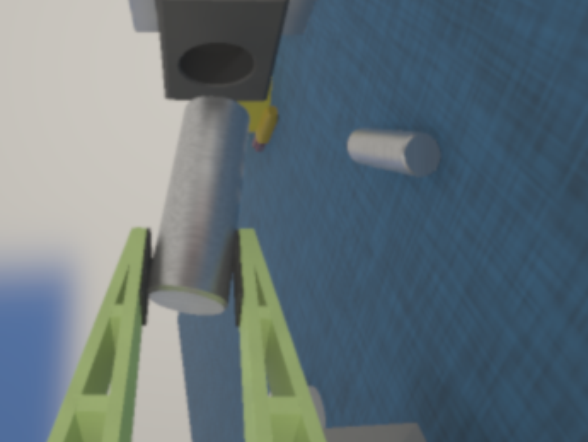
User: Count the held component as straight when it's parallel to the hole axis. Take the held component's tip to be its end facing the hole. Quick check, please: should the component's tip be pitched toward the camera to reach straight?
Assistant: Yes
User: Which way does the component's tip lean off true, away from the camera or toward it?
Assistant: Away
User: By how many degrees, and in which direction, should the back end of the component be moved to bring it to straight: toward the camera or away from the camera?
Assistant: 5°, away from the camera
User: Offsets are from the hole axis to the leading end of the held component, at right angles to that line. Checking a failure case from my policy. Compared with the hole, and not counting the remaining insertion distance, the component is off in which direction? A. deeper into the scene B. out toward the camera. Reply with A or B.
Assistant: A
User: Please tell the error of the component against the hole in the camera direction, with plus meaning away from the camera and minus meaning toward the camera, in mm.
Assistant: +6 mm
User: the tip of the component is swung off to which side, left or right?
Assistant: right
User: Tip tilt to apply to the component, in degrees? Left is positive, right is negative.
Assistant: +8°
